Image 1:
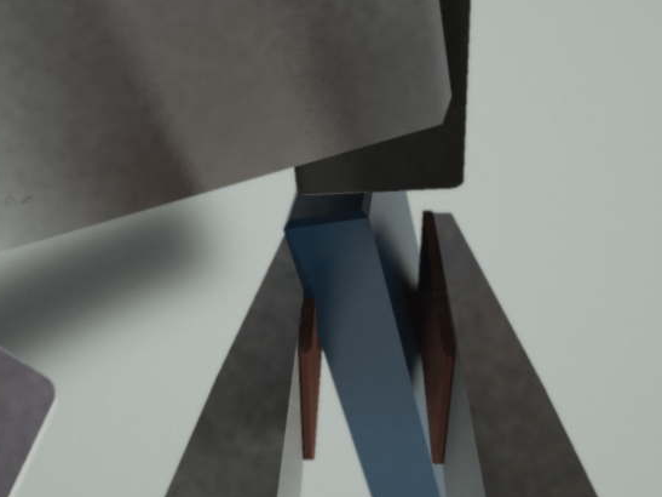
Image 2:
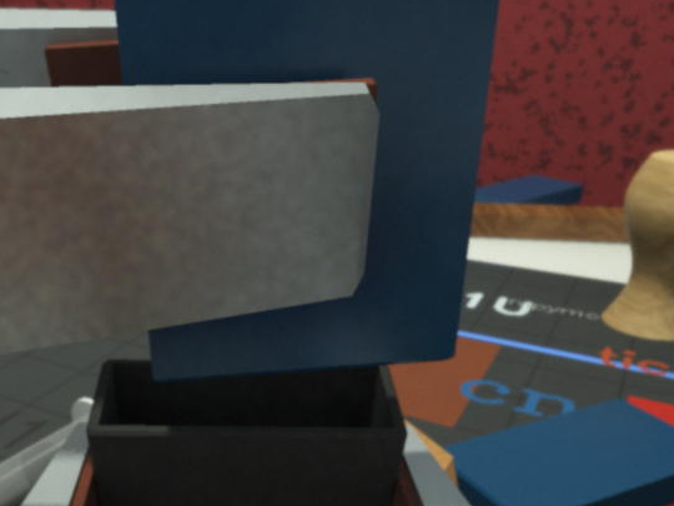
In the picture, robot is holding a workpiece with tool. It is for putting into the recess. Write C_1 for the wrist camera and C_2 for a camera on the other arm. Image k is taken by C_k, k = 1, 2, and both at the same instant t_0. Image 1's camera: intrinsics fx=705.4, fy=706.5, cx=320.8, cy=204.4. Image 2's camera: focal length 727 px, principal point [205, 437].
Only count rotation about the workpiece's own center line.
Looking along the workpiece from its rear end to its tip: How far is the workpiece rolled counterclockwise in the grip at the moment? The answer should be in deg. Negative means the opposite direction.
5.0
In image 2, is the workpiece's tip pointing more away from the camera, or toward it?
away
